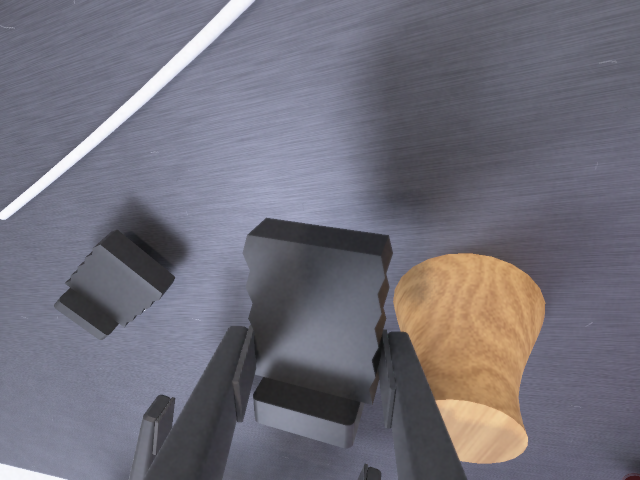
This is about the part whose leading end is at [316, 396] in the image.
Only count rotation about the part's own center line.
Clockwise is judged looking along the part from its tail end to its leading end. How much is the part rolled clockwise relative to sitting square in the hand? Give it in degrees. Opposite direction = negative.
+16

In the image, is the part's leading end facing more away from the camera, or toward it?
away

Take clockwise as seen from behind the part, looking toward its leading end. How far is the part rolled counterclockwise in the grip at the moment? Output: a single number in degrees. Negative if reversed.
-16
